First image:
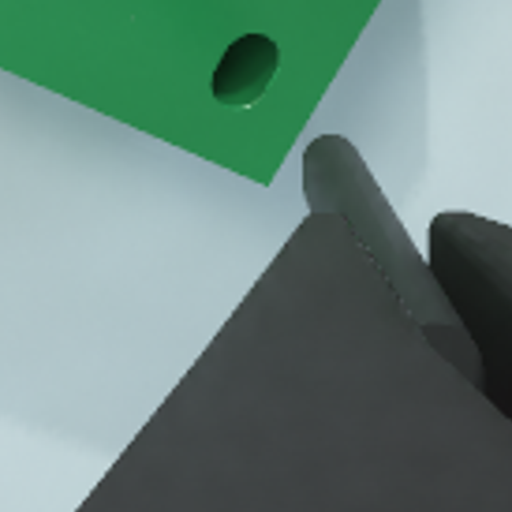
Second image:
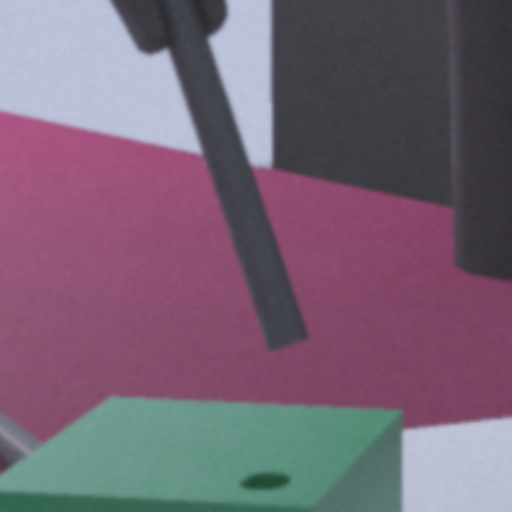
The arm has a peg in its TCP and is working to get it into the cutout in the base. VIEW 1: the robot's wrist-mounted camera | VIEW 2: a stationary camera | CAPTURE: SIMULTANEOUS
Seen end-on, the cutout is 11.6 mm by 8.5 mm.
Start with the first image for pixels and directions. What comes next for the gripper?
Swing the peg's back end 15° to the right and 15° toward the bottom of the picture, pivoting on its leading end. Twist it 29° clockwise, as seen from its back end. Shift the peg 3 mm to the left and 4 mm toward the top of the picture. Then slide it straight in.
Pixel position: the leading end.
[330, 173]
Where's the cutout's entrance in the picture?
[246, 71]
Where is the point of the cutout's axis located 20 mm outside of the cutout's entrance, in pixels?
[291, 126]
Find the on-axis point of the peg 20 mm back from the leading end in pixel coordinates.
[346, 205]
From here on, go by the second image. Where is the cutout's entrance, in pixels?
[266, 481]
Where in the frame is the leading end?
[289, 345]
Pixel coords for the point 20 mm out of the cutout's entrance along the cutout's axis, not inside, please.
[265, 375]
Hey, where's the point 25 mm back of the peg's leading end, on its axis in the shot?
[245, 216]
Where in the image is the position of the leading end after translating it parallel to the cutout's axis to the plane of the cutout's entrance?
[290, 485]
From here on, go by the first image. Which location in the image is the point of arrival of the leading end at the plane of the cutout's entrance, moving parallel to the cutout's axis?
[268, 96]
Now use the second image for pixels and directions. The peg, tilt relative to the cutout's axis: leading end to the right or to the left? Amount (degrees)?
18° right
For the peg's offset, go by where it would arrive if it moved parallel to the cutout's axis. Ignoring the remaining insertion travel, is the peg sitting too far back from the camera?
No.
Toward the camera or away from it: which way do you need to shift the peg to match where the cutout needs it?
Away
